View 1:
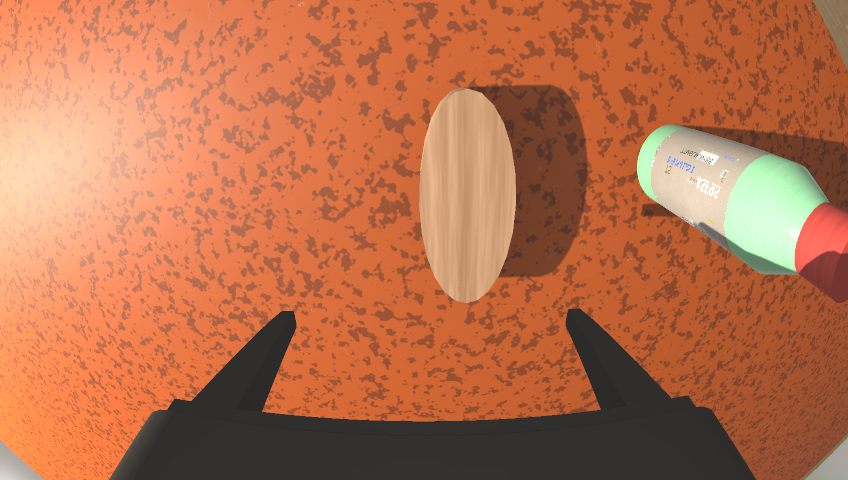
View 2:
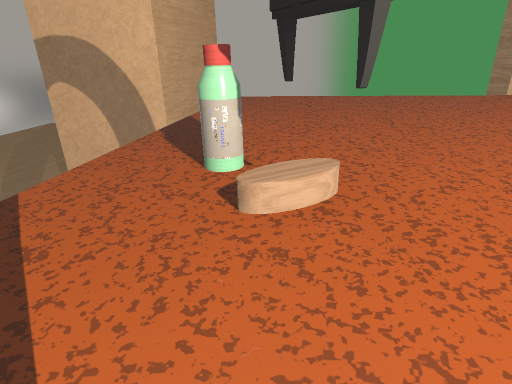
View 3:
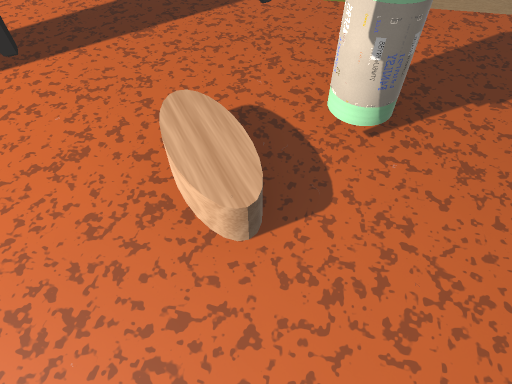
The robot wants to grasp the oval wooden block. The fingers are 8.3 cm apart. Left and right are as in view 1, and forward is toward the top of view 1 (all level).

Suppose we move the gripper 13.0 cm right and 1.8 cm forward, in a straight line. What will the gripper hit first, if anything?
The bottle

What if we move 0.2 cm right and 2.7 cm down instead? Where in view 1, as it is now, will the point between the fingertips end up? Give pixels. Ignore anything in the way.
[435, 276]

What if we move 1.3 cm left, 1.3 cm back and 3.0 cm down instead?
[396, 304]

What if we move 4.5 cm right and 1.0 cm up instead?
[586, 337]

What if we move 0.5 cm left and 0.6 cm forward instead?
[414, 304]

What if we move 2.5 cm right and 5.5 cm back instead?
[495, 437]

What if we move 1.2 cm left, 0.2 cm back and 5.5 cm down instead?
[402, 250]

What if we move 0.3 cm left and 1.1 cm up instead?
[420, 343]

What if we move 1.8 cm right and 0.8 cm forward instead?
[492, 297]
